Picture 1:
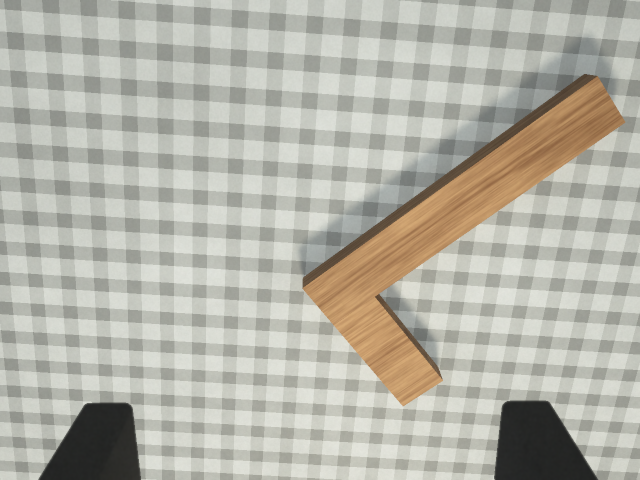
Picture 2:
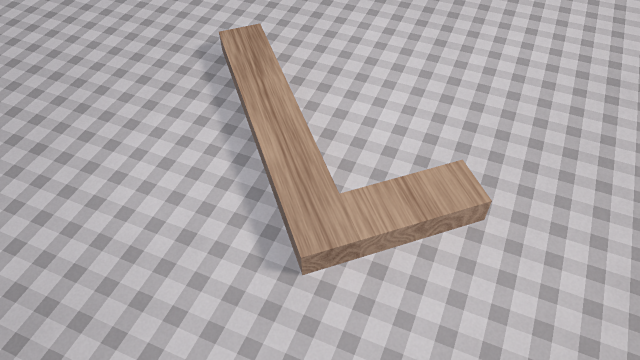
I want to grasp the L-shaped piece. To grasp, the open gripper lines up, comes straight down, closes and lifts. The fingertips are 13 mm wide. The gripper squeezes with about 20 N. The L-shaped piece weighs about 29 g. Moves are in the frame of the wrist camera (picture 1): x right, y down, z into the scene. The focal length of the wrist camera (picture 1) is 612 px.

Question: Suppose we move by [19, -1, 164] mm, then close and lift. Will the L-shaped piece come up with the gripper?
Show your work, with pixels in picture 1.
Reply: Open fingertips: [293, 314] and [431, 314]
Their height above the table: 4 mm
Way in: clear.
The fingers overlap it by 8 mm from their tips.
Width at the pads: 37 mm
Once gripped, the pads press on it head-on.
Weight: about 29 g
Center of mass: [434, 245], 45 mm horizontally from the middle of where it's gripped
The pads can hold that.
Answer: Yes
